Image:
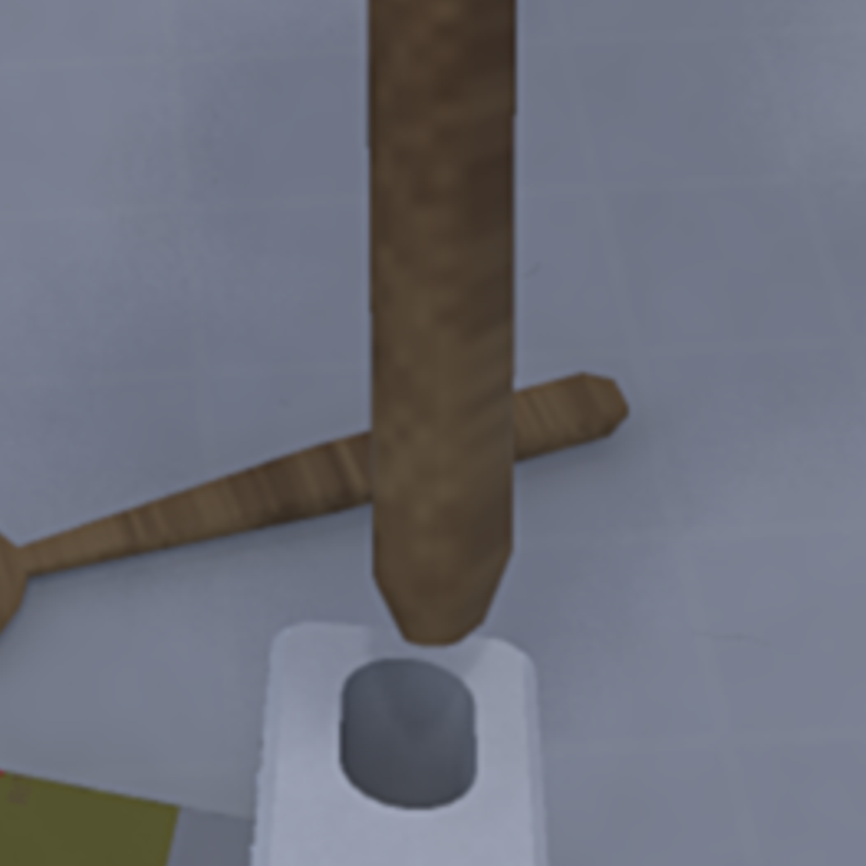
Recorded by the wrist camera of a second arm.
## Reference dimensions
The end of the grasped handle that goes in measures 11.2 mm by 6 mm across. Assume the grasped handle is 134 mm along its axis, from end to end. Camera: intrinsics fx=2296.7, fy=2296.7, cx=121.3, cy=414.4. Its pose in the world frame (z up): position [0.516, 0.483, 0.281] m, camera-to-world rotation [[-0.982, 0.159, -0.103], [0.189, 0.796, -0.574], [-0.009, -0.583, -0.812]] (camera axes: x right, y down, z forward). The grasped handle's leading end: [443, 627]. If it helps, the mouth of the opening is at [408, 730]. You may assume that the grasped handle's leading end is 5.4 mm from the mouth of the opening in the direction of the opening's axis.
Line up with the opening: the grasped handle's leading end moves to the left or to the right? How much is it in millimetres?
1.2 mm left
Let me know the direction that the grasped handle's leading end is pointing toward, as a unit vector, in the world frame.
[0.09, 0.63, -0.77]
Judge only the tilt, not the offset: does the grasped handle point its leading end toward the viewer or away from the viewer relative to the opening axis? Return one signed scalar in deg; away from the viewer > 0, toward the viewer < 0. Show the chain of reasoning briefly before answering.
If it were straight, the grasped handle would be seen about 51° from end-on
It's seen about 70° from end-on
Its tail end leans 70 - 51 = 19° away from the viewer, so its leading end points toward the viewer
Answer: -19
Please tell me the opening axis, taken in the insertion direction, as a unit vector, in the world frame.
[0.11, 0.33, -0.94]
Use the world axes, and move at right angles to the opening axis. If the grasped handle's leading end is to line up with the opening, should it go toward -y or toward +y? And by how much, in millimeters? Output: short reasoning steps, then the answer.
Move to the right ≈ -1.2 mm, along [-0.92, 0.38, 0.03]
Move away from the viewer ≈ -3.2 mm, along [-0.37, -0.86, -0.35]
y: -1.2 × 0.38 + -3.2 × -0.86 = 2.3 mm
Answer: 2.3 mm +y
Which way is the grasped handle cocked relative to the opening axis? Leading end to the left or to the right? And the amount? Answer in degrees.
8° right
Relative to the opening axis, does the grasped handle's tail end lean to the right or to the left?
left
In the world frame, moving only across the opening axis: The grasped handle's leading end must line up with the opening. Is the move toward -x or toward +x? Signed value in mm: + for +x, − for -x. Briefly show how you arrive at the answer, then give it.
Move to the right ≈ -1.2 mm, along [-0.92, 0.38, 0.03]
Move away from the viewer ≈ -3.2 mm, along [-0.37, -0.86, -0.35]
x: -1.2 × -0.92 + -3.2 × -0.37 = 2.3 mm
Answer: 2.3
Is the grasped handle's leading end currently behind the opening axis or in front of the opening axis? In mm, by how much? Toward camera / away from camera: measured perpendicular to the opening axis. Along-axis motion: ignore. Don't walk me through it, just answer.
3.2 mm behind
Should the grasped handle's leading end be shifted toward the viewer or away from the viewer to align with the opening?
toward
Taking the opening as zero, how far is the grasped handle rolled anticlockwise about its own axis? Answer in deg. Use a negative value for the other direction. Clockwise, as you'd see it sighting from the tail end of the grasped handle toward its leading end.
-24
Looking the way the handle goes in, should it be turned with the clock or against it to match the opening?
Against it
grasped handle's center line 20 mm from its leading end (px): [443, 287]
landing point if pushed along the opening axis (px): [433, 698]
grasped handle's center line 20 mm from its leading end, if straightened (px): [486, 333]
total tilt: 20°
